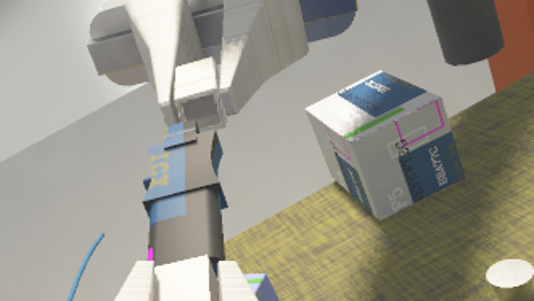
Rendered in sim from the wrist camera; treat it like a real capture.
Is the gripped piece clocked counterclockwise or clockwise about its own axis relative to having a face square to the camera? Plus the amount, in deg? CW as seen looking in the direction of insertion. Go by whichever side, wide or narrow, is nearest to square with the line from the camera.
Counterclockwise, 17 degrees
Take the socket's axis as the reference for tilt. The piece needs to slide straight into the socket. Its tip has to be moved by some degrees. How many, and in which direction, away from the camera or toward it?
5 degrees, away from the camera.
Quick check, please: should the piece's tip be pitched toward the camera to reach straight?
No
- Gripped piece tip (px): (184, 135)
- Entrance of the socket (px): (201, 113)
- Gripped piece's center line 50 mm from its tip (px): (185, 273)
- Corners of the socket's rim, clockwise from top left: (180, 103), (212, 94), (221, 123), (190, 132)
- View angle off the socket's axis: 25 degrees
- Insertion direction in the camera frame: [0.01, -0.53, 0.85]
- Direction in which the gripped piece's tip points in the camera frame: [0.01, -0.60, 0.80]
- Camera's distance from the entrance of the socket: 17.5 cm
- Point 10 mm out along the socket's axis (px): (201, 130)
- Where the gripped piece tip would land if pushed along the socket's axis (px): (184, 115)
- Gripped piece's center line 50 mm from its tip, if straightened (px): (184, 255)
